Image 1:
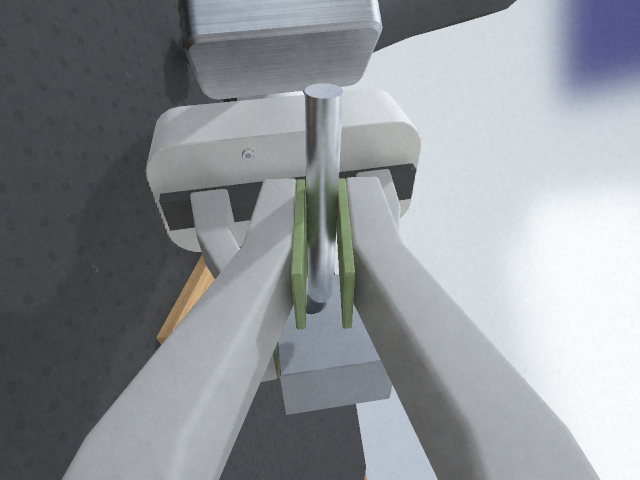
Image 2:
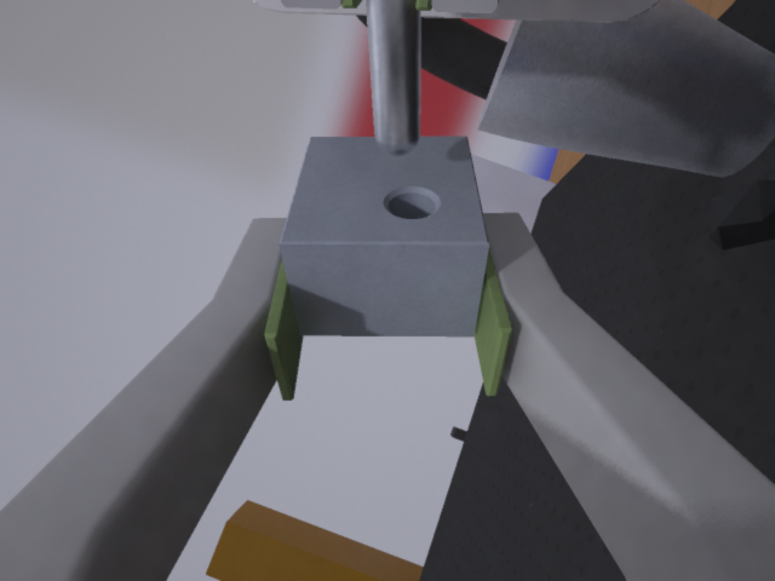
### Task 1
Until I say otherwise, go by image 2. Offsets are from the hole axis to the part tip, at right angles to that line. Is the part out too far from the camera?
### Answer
Yes

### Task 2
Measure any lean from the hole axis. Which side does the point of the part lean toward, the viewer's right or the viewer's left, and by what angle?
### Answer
The viewer's right, 2°

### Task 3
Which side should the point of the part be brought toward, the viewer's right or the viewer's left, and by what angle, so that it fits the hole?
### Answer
The viewer's left, 2°

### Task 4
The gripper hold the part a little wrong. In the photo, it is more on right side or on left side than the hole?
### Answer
Left side
